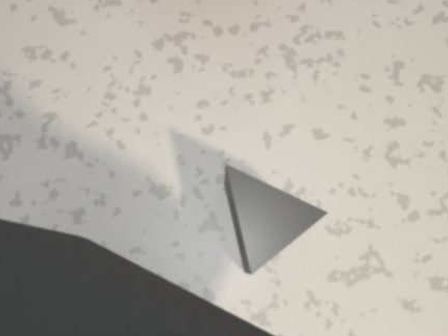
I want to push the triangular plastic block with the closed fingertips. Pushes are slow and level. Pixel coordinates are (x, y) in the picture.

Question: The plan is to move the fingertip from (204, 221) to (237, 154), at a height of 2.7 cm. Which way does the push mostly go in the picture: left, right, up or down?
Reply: up

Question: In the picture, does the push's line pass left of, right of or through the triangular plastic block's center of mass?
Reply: Left of it

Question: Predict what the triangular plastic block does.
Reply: It slides, and turns clockwise by about 35° (seen from above).
